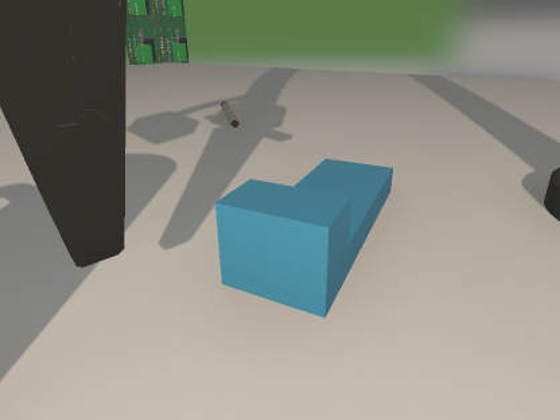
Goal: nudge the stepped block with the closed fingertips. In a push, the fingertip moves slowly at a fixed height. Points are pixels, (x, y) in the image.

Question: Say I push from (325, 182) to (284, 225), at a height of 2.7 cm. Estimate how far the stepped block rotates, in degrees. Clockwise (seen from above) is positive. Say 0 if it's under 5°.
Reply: 0
